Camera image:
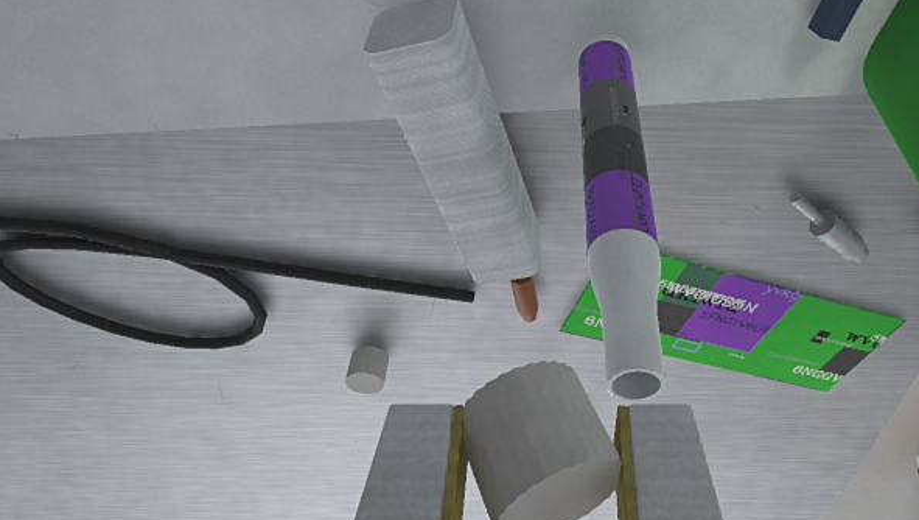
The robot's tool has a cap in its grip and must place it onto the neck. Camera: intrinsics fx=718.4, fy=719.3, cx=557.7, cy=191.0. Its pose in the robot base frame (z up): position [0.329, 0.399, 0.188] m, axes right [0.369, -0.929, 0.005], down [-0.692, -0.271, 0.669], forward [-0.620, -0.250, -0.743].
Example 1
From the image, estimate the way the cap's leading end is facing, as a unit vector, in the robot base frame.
[-0.11, 0.39, -0.91]
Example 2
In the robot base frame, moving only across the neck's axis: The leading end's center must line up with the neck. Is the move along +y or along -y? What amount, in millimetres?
-y, 30.7 mm
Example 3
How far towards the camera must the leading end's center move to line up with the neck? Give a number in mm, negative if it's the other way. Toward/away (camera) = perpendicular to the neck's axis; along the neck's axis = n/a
-34.8
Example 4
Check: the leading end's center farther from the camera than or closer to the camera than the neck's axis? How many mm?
closer, 34.8 mm
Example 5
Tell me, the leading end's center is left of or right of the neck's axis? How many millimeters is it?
left, 17.8 mm
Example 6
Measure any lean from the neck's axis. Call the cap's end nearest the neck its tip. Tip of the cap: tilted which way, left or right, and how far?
24° to the left
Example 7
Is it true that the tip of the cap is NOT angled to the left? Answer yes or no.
no
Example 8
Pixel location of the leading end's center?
(517, 402)
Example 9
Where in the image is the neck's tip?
(636, 385)
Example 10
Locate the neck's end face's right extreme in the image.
(666, 384)
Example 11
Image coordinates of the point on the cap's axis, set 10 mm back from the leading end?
(549, 473)
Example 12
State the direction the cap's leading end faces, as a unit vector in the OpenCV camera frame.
[-0.41, -0.64, 0.65]
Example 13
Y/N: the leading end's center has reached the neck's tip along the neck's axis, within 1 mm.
no
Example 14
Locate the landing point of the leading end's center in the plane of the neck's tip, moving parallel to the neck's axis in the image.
(523, 260)
